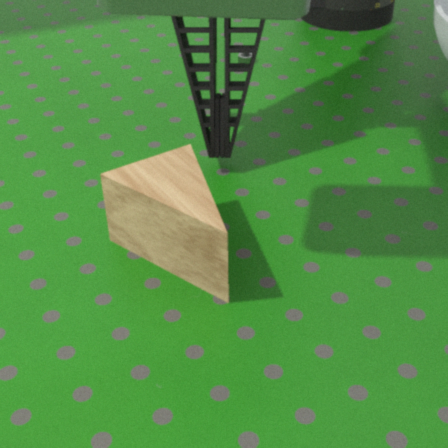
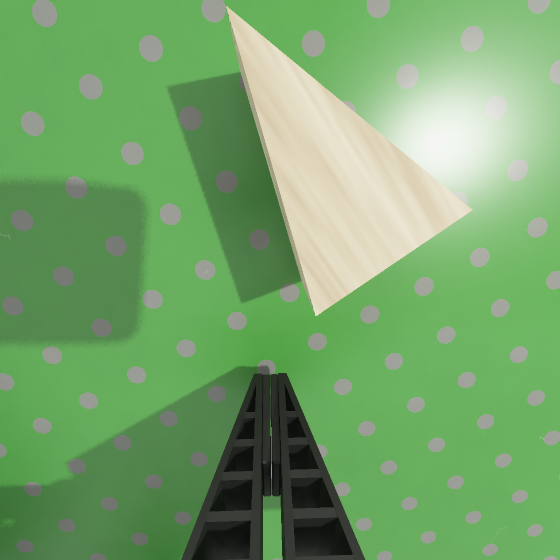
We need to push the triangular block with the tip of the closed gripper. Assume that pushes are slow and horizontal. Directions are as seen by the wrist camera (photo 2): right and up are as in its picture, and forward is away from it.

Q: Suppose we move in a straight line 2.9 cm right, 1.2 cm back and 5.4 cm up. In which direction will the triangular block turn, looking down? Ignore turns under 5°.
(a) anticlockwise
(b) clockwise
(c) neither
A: a

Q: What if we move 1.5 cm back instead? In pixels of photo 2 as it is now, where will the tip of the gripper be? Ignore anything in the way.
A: (269, 408)

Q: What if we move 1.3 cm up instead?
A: (270, 352)
